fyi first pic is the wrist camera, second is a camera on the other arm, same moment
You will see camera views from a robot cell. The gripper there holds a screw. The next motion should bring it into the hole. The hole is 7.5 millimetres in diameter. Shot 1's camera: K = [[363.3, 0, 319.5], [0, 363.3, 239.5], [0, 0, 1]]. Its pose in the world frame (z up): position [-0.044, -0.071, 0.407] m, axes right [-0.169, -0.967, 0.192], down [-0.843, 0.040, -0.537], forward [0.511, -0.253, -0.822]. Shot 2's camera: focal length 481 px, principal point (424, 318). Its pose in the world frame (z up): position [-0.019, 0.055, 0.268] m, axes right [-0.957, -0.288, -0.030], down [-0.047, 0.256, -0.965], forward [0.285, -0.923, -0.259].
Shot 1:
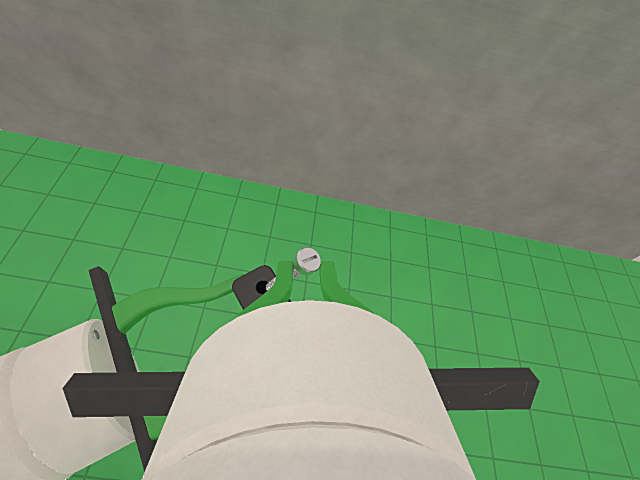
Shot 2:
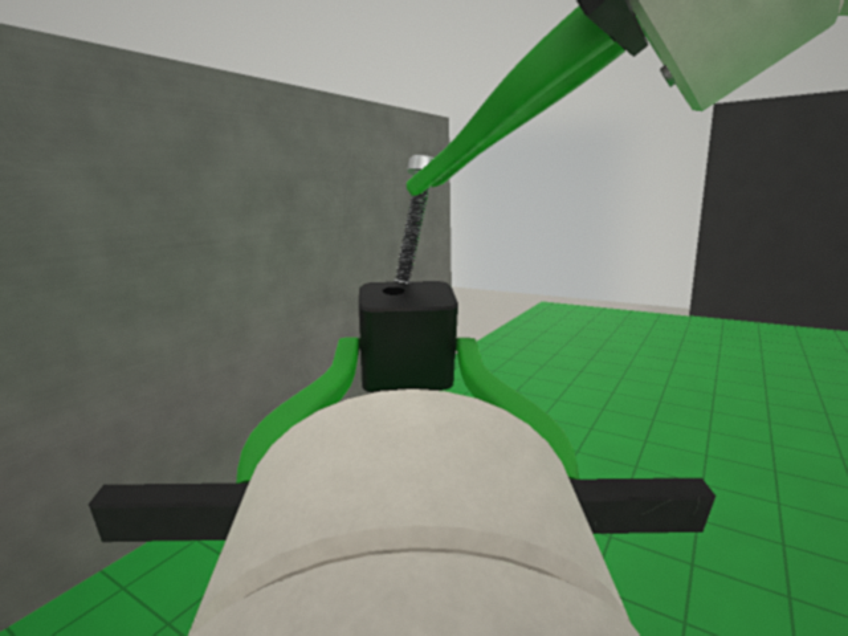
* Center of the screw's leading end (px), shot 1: (271, 287)
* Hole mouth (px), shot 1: (262, 287)
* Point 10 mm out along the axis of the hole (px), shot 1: (260, 280)
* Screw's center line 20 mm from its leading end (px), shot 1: (288, 275)
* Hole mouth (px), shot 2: (393, 290)
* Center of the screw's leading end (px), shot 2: (402, 282)
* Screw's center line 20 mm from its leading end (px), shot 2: (413, 223)
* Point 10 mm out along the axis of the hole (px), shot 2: (393, 261)
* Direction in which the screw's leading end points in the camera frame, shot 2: [-0.20, 0.98, 0.01]
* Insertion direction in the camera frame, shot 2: [-0.02, 0.90, 0.44]
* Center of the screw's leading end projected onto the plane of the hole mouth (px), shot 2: (402, 286)
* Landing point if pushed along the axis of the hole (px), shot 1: (271, 288)
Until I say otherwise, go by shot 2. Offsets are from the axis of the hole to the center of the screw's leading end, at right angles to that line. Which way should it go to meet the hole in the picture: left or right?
Left
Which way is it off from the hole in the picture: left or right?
Right
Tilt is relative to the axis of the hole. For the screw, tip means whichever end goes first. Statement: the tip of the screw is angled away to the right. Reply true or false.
false
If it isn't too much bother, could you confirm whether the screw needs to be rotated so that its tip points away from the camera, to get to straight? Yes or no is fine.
Yes
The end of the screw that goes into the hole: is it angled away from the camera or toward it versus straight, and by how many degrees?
Toward the camera, 25°
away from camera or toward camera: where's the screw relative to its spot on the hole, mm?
away from camera, 3.5 mm
